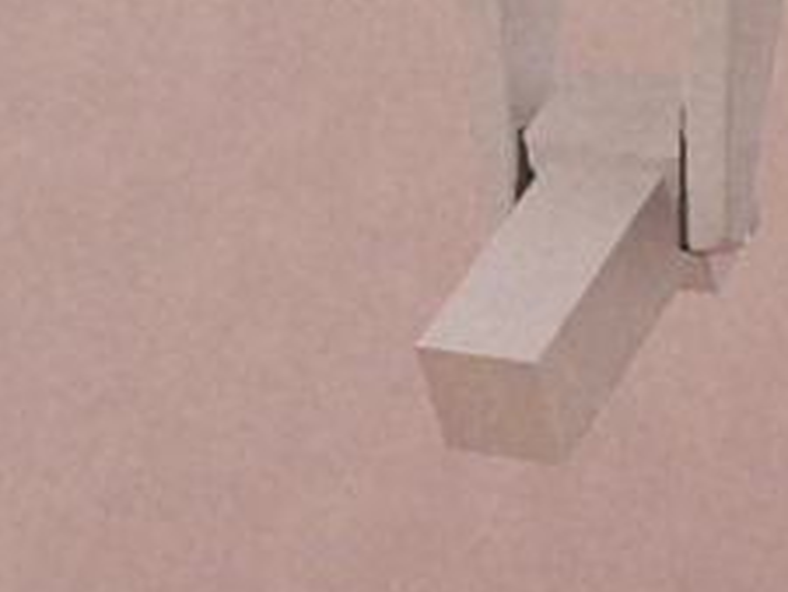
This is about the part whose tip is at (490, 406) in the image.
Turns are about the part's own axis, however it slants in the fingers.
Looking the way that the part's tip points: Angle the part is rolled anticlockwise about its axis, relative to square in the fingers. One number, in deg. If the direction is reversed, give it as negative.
+13.2
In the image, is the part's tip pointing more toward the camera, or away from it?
toward
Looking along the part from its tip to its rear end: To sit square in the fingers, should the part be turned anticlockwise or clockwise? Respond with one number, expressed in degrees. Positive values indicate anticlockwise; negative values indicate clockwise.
+13.2
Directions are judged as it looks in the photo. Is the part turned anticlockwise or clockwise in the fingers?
clockwise
